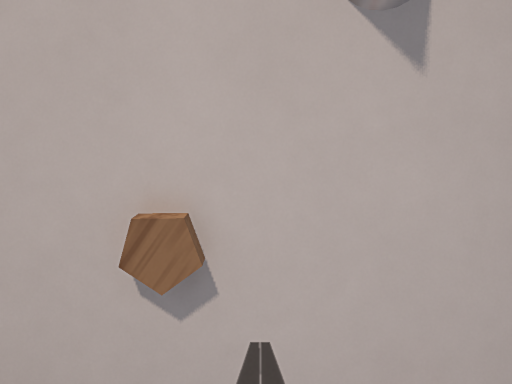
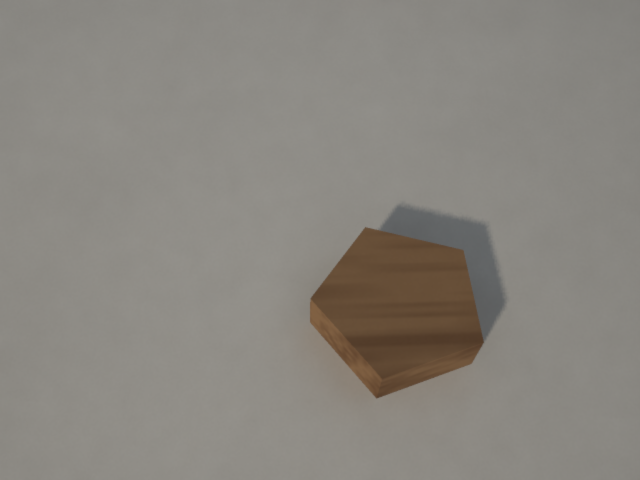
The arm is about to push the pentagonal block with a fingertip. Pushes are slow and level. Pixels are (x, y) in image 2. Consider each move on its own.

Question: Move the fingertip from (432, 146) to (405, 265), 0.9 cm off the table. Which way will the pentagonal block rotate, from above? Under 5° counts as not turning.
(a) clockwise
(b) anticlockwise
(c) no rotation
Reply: c

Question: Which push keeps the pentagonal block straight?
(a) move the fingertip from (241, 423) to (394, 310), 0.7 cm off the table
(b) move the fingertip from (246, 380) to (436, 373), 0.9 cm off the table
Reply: (a)

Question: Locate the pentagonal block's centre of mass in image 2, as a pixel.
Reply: (397, 308)

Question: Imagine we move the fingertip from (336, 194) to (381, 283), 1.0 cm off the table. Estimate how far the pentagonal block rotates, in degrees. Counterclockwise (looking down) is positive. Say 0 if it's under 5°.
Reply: 0

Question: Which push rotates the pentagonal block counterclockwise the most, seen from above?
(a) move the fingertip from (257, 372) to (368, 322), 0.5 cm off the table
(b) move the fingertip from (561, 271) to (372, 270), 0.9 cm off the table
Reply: (b)

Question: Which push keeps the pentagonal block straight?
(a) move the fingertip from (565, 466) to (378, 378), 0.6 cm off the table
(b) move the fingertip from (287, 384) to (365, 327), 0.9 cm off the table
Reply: (b)

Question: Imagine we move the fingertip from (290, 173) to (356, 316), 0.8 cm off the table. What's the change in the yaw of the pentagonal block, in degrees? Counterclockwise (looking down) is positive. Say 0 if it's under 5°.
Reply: 22

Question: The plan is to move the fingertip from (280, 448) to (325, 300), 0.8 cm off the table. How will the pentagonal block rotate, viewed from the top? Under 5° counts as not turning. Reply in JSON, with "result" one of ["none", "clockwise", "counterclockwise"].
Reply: {"result": "clockwise"}

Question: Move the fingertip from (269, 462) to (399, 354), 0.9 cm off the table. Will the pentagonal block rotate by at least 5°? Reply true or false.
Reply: true

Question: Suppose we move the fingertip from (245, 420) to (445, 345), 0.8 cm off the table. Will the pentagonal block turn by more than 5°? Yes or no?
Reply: Yes
